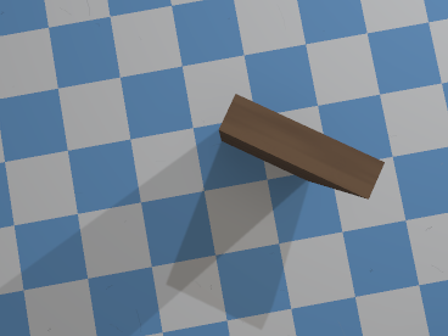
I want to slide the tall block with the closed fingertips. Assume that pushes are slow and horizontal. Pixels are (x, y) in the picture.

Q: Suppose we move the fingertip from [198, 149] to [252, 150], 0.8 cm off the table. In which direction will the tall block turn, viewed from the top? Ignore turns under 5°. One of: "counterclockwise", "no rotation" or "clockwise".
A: clockwise
